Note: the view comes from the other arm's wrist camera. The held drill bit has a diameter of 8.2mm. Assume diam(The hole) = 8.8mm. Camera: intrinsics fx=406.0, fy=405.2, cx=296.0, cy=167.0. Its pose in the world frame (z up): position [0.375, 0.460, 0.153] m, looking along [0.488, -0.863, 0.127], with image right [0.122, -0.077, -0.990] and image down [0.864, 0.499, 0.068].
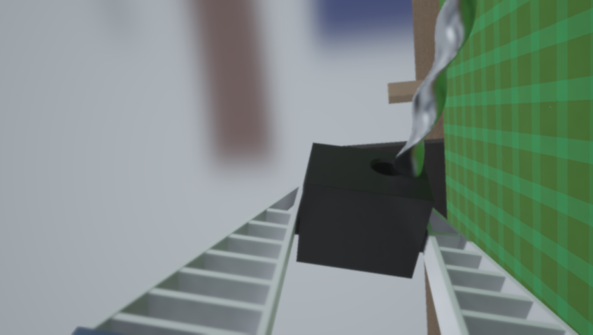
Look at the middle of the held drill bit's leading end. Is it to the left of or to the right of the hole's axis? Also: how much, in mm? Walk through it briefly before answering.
Leading end at x=405, y=171, hole at x=387, y=166
Gap along the axis ≈ 0.5 mm
Pushed straight in, it lands at x=405, y=173
Its miss has a component of 18.5 px right
Scale that way ≈ 3.48 px/mm
Offset = 18.5 / 3.48 = 5.3 mm
=> Right, 5.3 mm
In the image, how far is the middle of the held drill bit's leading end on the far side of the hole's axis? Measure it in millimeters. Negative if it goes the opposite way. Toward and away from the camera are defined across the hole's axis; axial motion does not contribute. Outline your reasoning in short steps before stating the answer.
Leading end at x=405, y=171, hole at x=387, y=166
Gap along the axis ≈ 0.5 mm
Pushed straight in, it lands at x=405, y=173
Its miss has a component of 2.6 px to the near side
Scale that way ≈ 1.61 px/mm
Offset = 2.6 / 1.61 = 1.6 mm
=> -1.6
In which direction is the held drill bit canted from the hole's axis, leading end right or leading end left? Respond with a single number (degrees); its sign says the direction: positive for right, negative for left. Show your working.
Leading end at x=405, y=171
30 mm back along its center line: x=437, y=75
If it were straight, that would be at x=429, y=70
The difference has a component of 8.5 px right
At about 4.14 px/mm, that's 8.5 / 4.14 = 2.1 mm
Its tail end leans asin(2.1 / 30) = 4° that way, so its leading end points left
=> -4
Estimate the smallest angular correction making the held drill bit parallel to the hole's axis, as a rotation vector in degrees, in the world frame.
[-1, 3, 6]
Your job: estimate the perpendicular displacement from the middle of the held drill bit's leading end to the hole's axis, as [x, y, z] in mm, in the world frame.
[-0.9, -2.8, 4.7]
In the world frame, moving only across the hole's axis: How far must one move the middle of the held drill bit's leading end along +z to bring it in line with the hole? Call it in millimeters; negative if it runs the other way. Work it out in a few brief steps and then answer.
Move right ≈ -5.3 mm, along [0.18, 0.24, -0.95]
Move to the far side ≈ 1.6 mm, along [0.04, -0.97, -0.23]
z: -5.3 × -0.95 + 1.6 × -0.23 = 4.7 mm
=> 4.7
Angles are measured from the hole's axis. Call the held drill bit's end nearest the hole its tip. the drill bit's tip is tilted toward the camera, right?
no
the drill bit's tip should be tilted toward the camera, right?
yes
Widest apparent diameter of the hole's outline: 30 px
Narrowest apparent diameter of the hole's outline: 14 px
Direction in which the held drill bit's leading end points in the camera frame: [-0.10, 0.80, 0.59]
